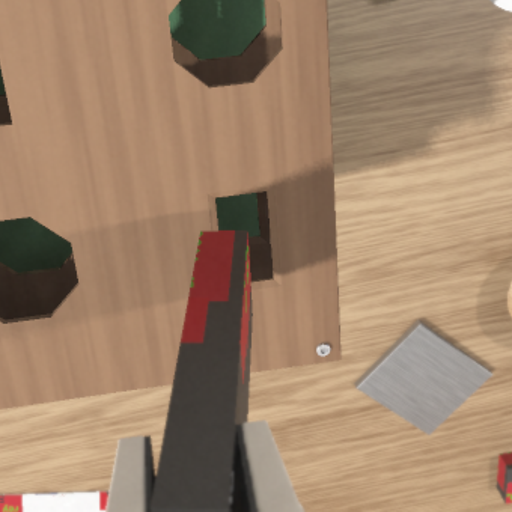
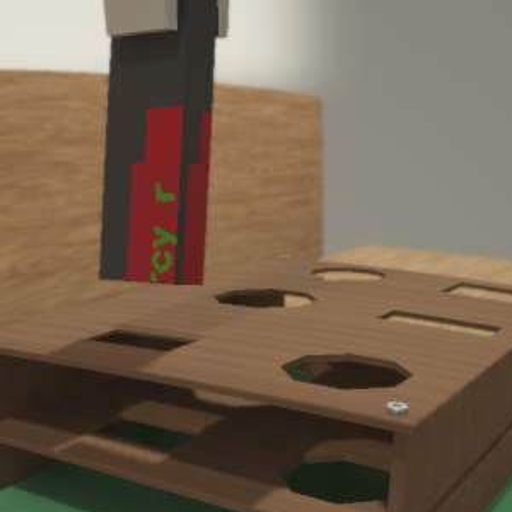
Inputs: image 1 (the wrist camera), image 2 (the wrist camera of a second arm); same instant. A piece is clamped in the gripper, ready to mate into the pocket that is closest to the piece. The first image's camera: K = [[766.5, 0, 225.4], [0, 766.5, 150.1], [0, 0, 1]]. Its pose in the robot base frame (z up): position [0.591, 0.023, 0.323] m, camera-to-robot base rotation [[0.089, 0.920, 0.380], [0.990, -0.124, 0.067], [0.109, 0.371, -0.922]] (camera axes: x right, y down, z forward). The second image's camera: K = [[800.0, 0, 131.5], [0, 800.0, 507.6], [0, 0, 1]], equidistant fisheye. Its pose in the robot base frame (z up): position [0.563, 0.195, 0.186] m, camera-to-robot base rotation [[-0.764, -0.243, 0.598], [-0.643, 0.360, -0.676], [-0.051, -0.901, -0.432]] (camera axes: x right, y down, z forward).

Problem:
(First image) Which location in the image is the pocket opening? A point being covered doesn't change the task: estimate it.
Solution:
[245, 241]

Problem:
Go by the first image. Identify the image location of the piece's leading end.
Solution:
[227, 273]

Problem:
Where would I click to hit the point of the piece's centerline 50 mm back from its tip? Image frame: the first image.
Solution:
[212, 409]

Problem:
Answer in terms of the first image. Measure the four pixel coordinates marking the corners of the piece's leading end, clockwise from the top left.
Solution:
[200, 230], [248, 229], [252, 314], [207, 314]

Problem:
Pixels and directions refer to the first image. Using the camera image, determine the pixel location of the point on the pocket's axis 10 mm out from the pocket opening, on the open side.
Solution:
[250, 259]

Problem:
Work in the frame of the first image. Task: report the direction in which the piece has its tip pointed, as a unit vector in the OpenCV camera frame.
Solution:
[0.06, -0.40, 0.91]

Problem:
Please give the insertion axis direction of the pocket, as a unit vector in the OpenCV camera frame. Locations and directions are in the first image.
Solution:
[-0.11, -0.37, 0.92]

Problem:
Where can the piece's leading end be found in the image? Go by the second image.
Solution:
[150, 282]

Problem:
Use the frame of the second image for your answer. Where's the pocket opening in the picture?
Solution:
[139, 336]

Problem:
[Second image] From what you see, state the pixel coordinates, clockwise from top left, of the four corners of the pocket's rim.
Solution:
[82, 336], [117, 325], [199, 337], [165, 349]

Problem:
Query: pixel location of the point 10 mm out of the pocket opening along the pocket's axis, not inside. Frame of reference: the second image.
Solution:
[138, 299]

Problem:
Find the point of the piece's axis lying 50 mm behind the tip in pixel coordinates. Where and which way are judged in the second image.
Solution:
[159, 96]

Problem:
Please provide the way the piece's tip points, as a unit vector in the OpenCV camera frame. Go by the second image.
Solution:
[-0.05, 0.95, 0.30]

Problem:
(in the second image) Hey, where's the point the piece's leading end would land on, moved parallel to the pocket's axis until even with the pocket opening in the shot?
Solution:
[152, 330]

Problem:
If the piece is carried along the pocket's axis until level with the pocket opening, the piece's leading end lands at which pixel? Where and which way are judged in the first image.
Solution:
[221, 248]

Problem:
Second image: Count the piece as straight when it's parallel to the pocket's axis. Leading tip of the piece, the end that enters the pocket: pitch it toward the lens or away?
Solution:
Away

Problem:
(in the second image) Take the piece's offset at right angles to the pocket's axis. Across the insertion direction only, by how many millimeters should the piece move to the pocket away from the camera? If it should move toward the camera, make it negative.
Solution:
-6.0 mm

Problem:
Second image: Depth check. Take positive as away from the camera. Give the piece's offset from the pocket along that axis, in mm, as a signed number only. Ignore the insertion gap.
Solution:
+6.0

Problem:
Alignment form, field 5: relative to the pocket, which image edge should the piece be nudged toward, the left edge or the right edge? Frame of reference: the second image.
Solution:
Left edge

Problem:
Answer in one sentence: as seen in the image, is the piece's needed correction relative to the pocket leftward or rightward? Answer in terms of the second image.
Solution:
Its needed correction is leftward.

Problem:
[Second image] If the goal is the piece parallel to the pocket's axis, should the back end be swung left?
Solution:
Yes

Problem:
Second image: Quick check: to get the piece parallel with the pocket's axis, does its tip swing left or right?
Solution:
Right

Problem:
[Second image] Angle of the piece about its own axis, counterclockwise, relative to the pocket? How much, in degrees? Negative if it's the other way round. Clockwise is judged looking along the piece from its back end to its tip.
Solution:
-1.7

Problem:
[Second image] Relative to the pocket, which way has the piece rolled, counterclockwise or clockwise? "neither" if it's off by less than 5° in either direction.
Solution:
neither
